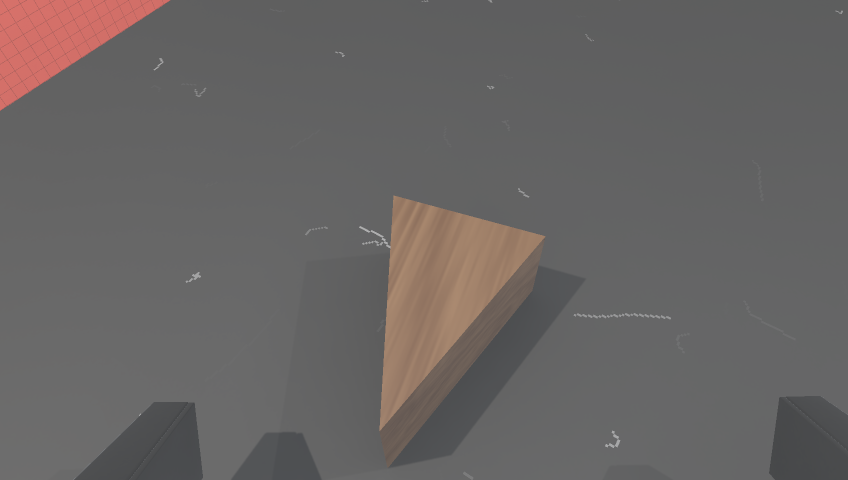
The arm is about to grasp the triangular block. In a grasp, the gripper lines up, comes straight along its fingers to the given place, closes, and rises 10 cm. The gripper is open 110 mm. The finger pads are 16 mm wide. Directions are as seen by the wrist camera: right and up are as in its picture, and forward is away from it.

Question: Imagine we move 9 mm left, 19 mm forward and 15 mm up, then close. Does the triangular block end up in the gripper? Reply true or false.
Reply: true
